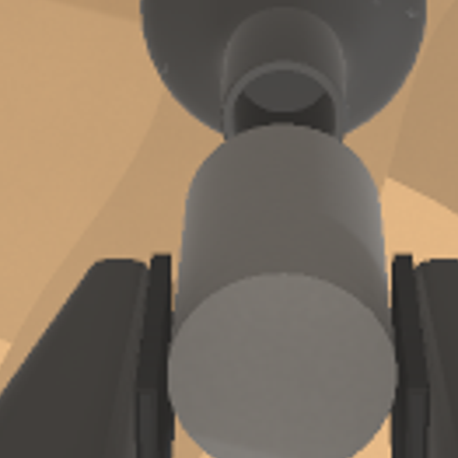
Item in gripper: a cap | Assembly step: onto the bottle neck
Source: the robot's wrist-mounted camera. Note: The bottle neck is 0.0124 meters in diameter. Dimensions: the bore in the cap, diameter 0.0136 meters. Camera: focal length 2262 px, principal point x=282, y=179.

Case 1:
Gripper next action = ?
It's lined up and straight, so slide it straight on.
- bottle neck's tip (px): x=284, y=119
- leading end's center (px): x=282, y=214
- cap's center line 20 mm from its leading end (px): x=282, y=313
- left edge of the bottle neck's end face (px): x=220, y=119
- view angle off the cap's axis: 23 degrees
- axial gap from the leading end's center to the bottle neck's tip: 24 mm
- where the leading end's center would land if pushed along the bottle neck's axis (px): x=282, y=117
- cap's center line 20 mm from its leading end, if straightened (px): x=282, y=313
